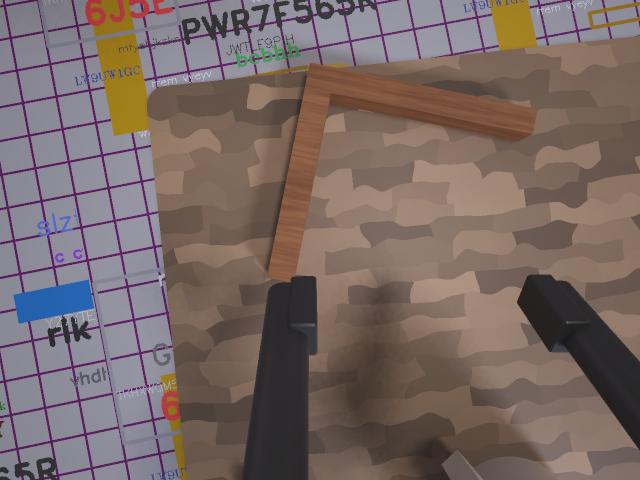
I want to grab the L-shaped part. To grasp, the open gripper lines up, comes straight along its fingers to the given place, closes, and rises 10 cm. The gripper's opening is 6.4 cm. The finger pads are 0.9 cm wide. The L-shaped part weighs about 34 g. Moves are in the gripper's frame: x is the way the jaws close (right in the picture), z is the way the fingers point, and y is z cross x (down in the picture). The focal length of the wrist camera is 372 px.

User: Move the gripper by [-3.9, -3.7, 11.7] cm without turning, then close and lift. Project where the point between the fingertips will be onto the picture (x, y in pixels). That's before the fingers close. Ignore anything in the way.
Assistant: [299, 85]

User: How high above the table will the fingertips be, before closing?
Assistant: 3.7 cm

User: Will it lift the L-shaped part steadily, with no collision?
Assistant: No
